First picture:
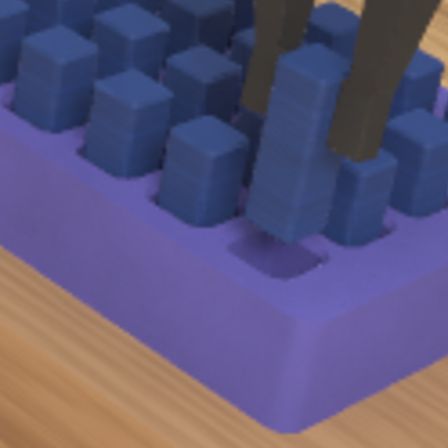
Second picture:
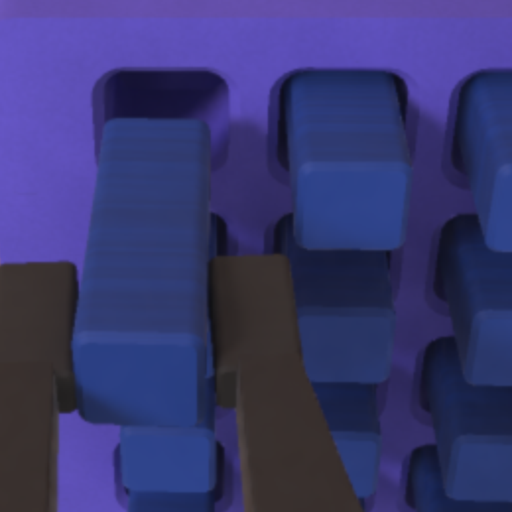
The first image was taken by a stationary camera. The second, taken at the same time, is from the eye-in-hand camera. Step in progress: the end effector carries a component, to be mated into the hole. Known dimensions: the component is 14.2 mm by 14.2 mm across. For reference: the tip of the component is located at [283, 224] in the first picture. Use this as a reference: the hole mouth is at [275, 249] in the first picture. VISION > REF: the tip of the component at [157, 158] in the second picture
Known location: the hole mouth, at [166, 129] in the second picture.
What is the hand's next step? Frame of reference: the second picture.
It's lined up and straight, so slide it straight in.
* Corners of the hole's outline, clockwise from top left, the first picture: [221, 242], [272, 220], [329, 256], [278, 279]
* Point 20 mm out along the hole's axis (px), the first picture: [292, 172]
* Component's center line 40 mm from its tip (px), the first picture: [319, 67]
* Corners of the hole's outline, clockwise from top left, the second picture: [101, 76], [229, 76], [228, 180], [106, 178]
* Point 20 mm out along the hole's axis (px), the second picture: [160, 219]
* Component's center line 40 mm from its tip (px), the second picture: [140, 374]
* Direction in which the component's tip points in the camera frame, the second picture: [0.07, -0.56, 0.82]
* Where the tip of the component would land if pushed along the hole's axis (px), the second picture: [160, 128]
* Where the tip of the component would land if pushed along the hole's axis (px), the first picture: [278, 251]
